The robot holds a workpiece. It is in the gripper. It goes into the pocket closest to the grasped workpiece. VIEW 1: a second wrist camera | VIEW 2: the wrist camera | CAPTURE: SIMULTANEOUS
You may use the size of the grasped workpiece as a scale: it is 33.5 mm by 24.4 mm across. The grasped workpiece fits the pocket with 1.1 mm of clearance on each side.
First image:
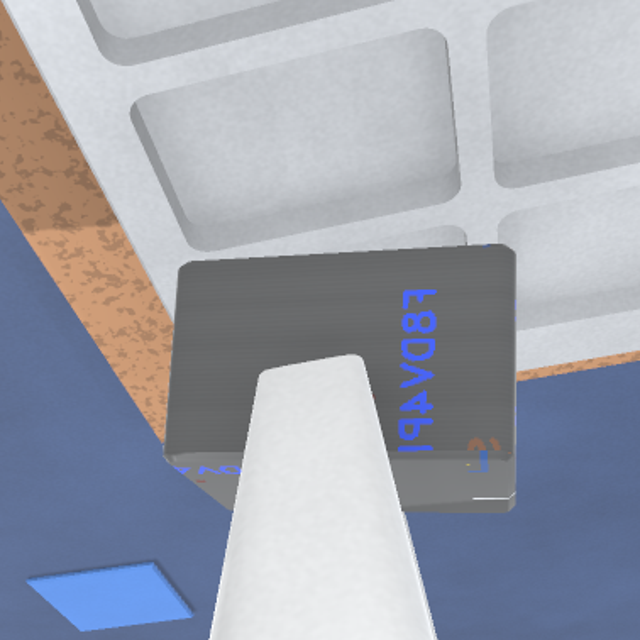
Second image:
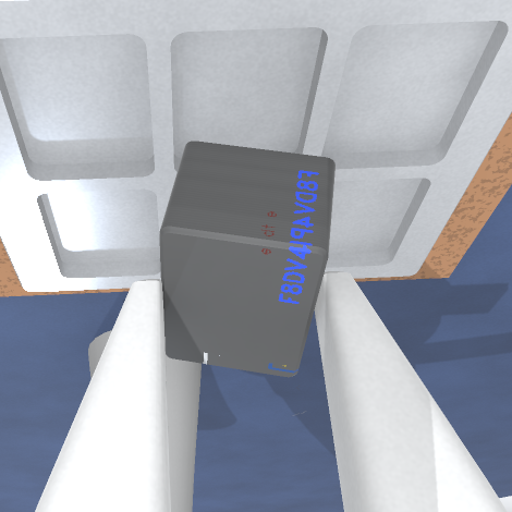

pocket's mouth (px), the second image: (242, 110)
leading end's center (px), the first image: (356, 300)
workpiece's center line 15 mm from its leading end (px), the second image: (240, 285)
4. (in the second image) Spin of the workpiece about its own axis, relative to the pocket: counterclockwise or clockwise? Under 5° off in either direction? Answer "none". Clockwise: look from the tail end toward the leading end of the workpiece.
none
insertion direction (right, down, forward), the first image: [-0.05, -0.89, 0.46]
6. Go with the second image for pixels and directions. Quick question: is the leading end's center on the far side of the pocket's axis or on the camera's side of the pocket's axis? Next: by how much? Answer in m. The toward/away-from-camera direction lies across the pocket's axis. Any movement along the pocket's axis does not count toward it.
0.0042 m to the far side
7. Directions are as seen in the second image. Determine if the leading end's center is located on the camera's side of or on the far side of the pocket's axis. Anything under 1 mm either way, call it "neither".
far side
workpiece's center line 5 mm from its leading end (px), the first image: (354, 344)
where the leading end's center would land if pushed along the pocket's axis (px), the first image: (338, 146)
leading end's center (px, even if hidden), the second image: (251, 222)
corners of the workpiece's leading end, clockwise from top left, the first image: (182, 261), (508, 242), (510, 334), (240, 344)
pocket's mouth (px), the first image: (303, 153)
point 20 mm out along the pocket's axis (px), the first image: (316, 286)
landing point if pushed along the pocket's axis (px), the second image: (240, 126)
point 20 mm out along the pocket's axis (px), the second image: (252, 194)
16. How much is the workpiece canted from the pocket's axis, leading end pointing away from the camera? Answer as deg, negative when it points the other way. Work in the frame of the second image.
12
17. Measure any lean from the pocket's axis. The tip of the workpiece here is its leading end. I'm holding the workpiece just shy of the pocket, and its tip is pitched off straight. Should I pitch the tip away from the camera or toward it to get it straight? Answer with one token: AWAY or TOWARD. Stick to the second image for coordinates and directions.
TOWARD
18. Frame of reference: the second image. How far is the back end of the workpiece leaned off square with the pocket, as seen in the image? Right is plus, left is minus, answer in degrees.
-12°
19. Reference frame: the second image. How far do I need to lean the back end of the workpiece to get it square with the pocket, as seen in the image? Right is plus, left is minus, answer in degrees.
12°
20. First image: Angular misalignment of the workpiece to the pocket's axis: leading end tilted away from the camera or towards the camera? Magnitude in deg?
14° towards
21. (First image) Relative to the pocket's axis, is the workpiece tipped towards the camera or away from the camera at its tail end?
away
